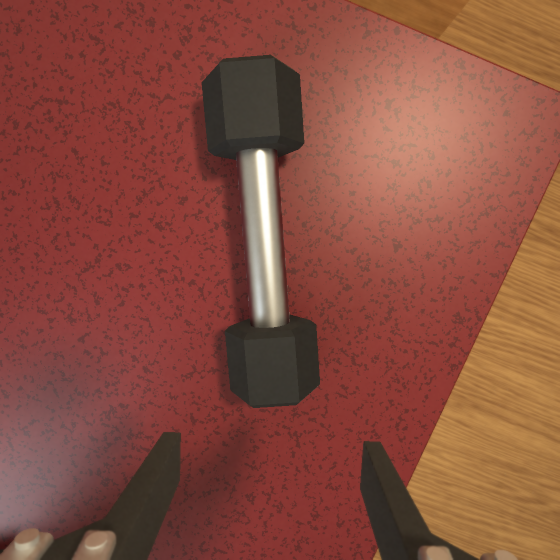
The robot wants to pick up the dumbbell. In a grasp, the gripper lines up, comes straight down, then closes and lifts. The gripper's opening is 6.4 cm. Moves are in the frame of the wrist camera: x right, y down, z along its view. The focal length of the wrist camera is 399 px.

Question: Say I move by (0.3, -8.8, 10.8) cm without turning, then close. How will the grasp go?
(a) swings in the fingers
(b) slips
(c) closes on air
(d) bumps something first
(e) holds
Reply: e

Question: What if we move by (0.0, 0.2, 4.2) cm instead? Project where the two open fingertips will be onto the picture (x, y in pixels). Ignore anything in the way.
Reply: (203, 420) and (342, 427)

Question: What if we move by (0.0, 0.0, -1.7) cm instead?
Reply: (166, 481) and (373, 491)

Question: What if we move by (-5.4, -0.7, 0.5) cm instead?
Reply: (34, 431) and (209, 439)

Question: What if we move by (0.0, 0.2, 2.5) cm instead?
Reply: (195, 435) and (349, 442)
